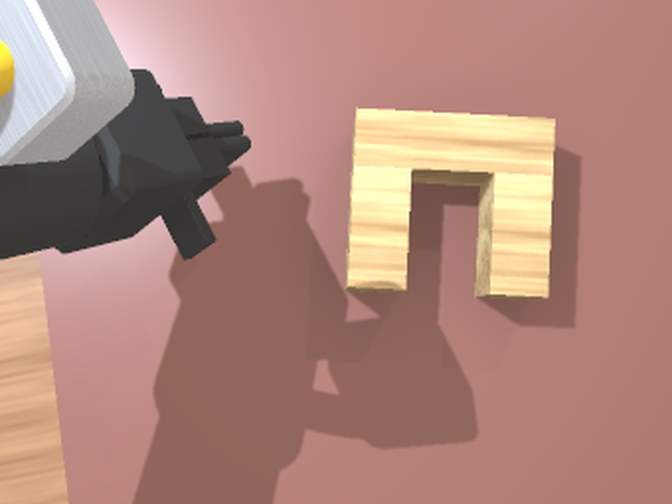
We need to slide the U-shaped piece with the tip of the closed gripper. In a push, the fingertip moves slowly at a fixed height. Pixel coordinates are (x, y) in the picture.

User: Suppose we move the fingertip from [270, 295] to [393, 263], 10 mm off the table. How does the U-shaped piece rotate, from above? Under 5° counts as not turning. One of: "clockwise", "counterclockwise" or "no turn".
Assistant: counterclockwise

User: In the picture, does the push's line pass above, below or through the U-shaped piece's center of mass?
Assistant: Below it

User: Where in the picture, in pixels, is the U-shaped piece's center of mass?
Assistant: [446, 196]

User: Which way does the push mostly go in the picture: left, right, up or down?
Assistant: right
